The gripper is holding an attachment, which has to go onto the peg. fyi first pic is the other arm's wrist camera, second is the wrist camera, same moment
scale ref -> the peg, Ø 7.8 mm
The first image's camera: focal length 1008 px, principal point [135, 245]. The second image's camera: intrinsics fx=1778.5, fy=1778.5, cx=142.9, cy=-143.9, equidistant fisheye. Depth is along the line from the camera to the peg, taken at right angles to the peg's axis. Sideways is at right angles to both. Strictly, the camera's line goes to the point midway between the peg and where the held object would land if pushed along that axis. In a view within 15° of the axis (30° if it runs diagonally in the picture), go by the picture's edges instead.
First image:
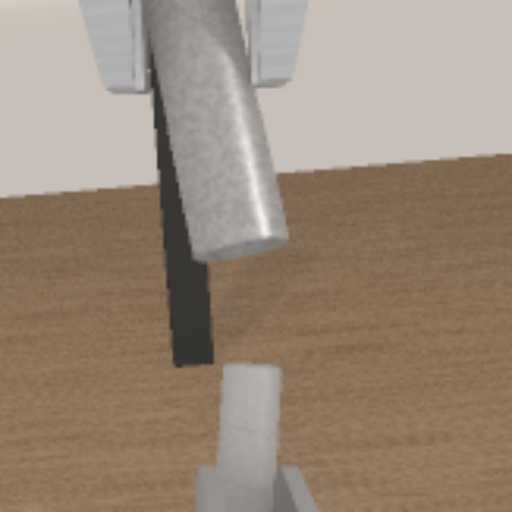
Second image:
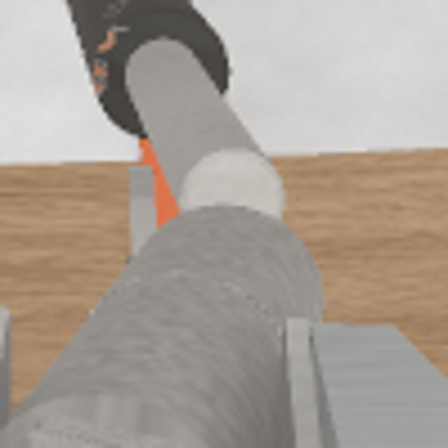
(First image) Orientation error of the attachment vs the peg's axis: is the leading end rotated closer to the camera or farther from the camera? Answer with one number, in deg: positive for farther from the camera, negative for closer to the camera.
-1
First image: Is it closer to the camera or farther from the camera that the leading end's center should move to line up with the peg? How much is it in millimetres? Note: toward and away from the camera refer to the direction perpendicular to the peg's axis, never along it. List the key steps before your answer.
The first image: leading end at [241, 250], peg at [252, 364]
The second image: leading end at [225, 299], peg at [233, 201]
Let g be the gap along the axis, d the offset away from the first image's camera, and s the offset to the right in the first image
s ≈ -2.3 mm
In the first image it looks 15.0 mm out along the axis: 1.0 g - 0.03 d = 15.0
In the second image it looks 5.4 mm out along the axis: 0.27 g - 0.82 d + 0.5 s = 5.4
Solving: g = 14.9 mm, d = -3.1 mm
So: Farther, 3.1 mm
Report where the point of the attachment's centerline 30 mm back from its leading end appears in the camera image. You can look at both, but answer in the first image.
[197, 41]
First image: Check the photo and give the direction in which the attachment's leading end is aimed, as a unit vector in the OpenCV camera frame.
[0.19, 0.97, -0.18]
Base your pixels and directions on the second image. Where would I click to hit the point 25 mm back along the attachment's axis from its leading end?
[159, 422]
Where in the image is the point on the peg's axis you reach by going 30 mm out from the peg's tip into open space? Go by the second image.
[302, 323]
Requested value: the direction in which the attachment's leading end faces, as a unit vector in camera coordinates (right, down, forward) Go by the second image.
[0.18, -0.02, 0.98]
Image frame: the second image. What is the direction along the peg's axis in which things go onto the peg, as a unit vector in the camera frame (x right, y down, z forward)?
[-0.08, -0.04, 1.00]
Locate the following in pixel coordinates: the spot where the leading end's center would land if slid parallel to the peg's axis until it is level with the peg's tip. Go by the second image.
[200, 241]
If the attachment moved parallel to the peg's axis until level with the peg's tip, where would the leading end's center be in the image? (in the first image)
[235, 362]
